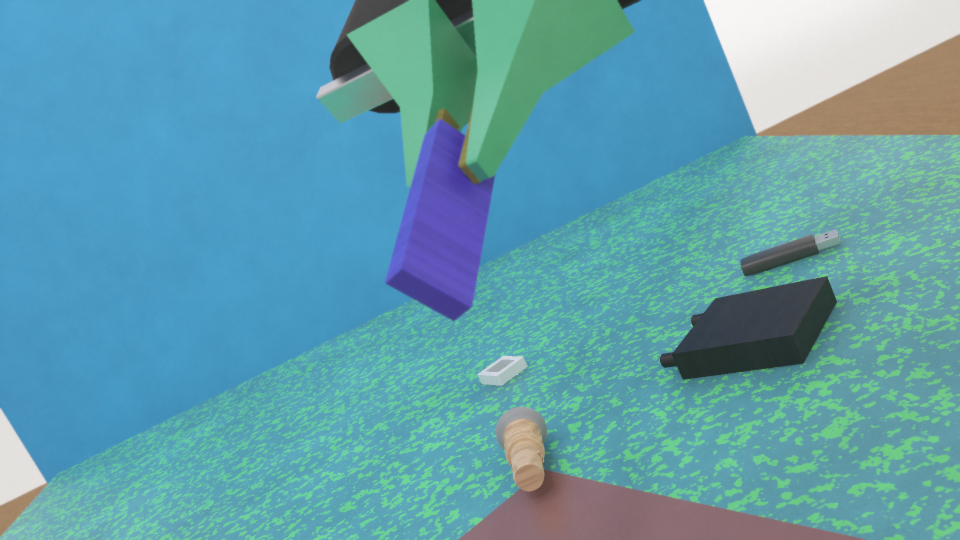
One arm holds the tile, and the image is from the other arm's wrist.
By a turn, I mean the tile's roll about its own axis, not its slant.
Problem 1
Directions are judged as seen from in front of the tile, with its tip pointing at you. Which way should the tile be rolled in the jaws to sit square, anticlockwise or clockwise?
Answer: clockwise
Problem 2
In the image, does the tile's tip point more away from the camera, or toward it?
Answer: toward
